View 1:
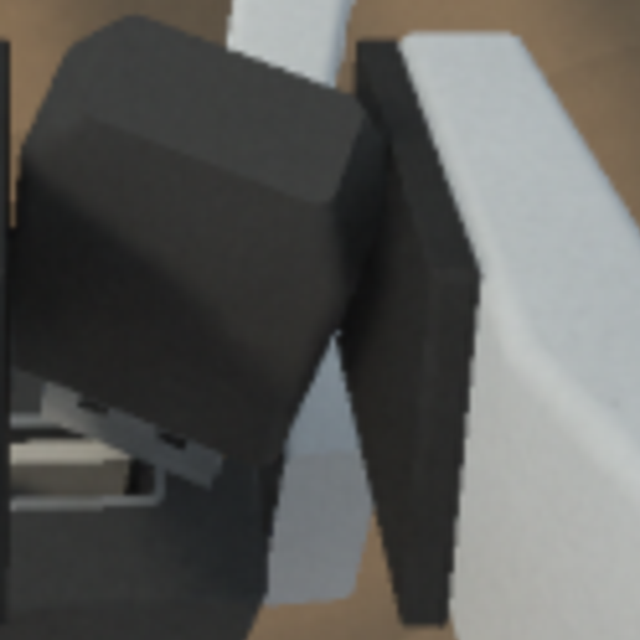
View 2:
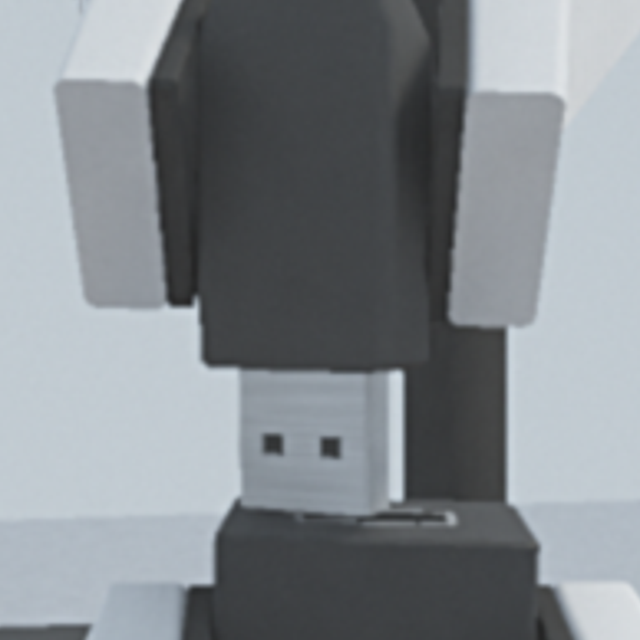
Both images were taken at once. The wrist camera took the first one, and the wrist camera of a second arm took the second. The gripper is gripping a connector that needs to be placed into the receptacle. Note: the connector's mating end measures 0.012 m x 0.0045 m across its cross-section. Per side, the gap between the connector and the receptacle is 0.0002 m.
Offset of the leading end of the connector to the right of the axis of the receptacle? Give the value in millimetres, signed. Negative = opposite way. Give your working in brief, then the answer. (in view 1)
Tip at (136, 423), receptacle at (58, 461)
Gap along the axis ≈ 0.9 mm
Pushed straight in, it lands at (135, 427)
Its miss has a component of 71.2 px to the right
Scale that way ≈ 15.33 px/mm
Offset = 71.2 / 15.33 = 4.6 mm
Final answer: 4.6
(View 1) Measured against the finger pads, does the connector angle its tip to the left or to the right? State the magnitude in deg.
Left, 3°
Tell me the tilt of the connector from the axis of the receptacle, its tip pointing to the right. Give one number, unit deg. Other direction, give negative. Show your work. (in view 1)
Tip at (136, 423)
30 mm back along its center line: (189, 227)
If it were straight, that would be at (173, 227)
The difference has a component of 16.0 px to the right
At about 18.85 px/mm, that's 16.0 / 18.85 = 0.8 mm
Its tail end leans asin(0.8 / 30) = 2° that way, so its tip points to the left
Final answer: -2
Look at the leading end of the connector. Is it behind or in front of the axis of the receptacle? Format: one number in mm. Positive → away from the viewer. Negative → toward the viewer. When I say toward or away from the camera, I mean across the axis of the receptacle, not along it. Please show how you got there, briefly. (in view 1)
View 1: tip at (136, 423), receptacle at (58, 461)
View 2: tip at (314, 509), receptacle at (375, 516)
Let g be the gap along the axis, d the offset away from view 1's camera, and s the offset to the right in view 1
s ≈ 4.6 mm
In view 1 it looks 3.0 mm out along the axis: 0.32 g + 0.95 d - 0.05 s = 3.0
In view 2 it looks 0.5 mm out along the axis: 0.98 g - 0.18 d + 0.04 s = 0.5
Solving: g = 0.9 mm, d = 3.1 mm
Final answer: 3.1
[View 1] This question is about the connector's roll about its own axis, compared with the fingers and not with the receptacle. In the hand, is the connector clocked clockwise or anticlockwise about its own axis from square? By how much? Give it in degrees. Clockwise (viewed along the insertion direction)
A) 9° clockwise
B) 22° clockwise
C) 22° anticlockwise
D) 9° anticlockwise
B
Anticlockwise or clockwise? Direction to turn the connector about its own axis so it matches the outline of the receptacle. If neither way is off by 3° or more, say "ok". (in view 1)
Anticlockwise
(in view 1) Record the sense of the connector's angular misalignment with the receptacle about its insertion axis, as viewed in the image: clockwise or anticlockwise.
clockwise
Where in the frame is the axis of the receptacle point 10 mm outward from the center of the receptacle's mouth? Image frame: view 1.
(63, 406)
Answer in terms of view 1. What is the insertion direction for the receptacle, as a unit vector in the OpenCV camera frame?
[-0.01, 0.57, 0.82]
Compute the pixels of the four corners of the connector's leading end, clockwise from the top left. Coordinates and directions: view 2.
(239, 508), (264, 500), (390, 510), (367, 519)
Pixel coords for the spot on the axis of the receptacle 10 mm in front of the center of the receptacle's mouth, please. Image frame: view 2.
(378, 401)
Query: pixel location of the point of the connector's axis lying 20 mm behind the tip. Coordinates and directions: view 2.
(312, 269)
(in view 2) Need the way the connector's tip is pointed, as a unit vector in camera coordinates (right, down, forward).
[0.01, 0.98, 0.17]
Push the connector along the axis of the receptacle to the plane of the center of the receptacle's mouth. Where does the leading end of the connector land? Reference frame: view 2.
(313, 519)
